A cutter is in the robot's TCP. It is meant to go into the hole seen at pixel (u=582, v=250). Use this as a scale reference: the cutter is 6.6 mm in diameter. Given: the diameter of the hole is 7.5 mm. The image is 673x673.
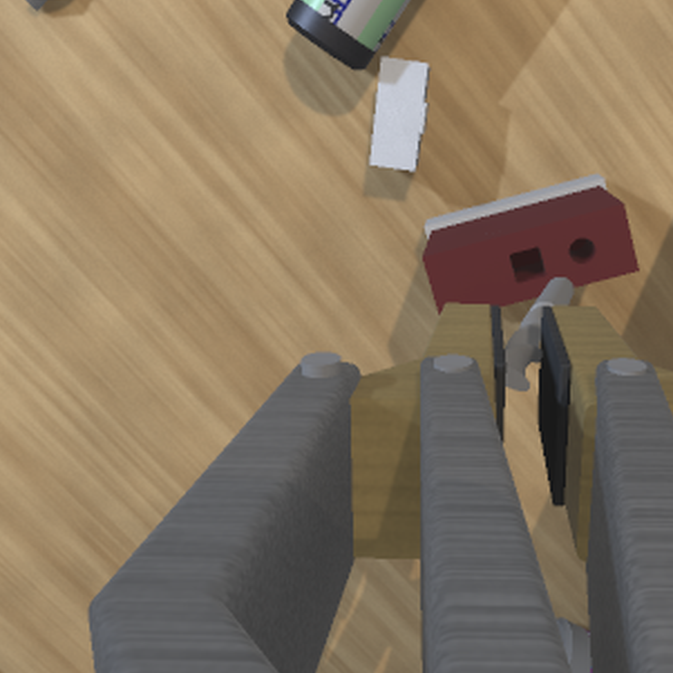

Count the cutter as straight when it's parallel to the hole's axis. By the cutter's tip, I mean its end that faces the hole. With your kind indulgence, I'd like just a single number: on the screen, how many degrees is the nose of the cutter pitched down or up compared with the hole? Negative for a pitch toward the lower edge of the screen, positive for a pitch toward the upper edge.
-5°

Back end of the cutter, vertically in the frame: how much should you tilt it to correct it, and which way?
5°, down

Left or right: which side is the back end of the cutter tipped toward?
Left

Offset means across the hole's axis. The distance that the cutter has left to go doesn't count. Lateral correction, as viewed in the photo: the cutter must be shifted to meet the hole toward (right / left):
Right

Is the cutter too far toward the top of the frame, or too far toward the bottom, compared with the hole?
Too far toward the bottom

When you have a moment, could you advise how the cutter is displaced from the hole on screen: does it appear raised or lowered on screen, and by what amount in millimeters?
Lowered, 3.9 mm

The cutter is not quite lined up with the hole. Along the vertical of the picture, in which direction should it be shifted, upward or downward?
Upward
